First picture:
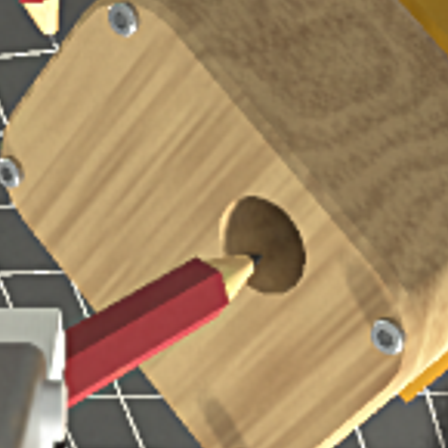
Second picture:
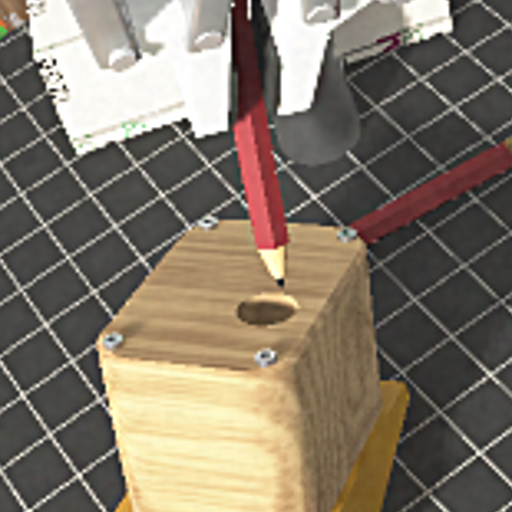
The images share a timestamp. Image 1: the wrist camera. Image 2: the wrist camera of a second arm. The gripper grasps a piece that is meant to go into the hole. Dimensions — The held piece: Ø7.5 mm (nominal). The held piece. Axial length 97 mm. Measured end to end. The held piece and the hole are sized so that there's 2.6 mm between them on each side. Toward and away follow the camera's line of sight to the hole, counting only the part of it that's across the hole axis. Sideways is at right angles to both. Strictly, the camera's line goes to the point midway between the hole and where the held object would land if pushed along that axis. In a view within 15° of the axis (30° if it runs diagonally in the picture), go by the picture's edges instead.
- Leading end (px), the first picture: (259, 255)
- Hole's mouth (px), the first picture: (261, 245)
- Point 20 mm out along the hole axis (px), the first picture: (161, 308)
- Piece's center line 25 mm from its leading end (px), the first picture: (109, 343)
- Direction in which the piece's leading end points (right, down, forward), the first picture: [0.67, -0.31, 0.68]
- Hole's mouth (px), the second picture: (267, 309)
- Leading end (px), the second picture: (281, 286)
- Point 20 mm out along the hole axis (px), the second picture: (255, 220)
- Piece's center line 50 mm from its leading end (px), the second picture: (236, 44)
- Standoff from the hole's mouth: 6.7 mm
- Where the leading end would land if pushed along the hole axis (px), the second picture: (285, 315)
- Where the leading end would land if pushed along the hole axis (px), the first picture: (291, 236)
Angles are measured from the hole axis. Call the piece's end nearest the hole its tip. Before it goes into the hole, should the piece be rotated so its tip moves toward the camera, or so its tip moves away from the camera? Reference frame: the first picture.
It should be rotated so its tip moves away from the camera.
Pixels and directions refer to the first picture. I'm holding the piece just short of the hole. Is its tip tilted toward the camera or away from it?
Toward the camera.
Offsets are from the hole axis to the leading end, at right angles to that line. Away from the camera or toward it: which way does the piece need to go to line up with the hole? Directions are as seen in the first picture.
away
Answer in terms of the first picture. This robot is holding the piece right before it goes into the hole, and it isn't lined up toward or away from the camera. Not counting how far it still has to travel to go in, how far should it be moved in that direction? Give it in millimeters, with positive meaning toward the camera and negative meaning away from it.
-4.8 mm
